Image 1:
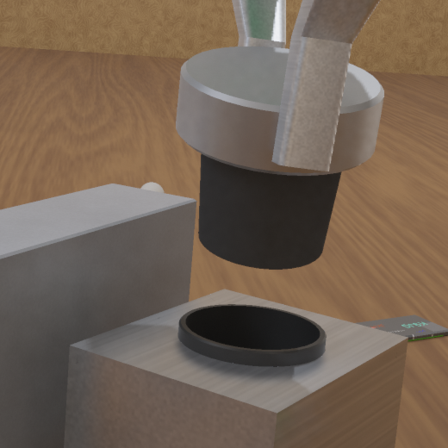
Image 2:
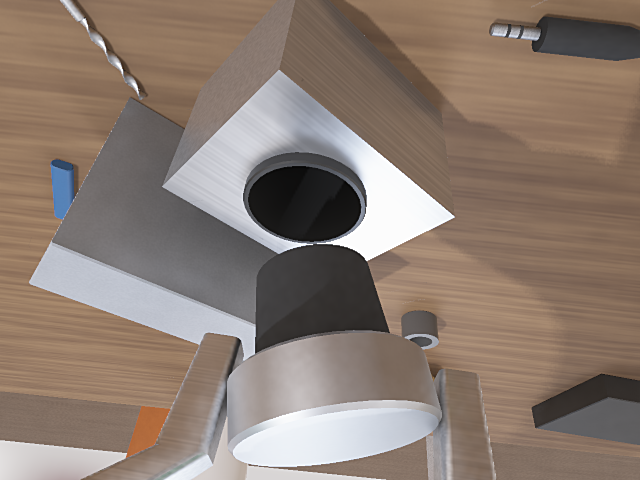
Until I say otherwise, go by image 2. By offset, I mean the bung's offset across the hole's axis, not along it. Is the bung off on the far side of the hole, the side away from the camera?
Yes
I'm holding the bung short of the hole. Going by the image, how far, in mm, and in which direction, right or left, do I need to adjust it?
4.4 mm, left
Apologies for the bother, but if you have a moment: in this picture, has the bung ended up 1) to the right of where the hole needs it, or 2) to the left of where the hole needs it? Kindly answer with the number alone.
1
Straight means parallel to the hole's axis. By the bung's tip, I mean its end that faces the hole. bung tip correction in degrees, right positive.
12
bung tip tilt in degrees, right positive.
-12
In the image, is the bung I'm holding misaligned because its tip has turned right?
No
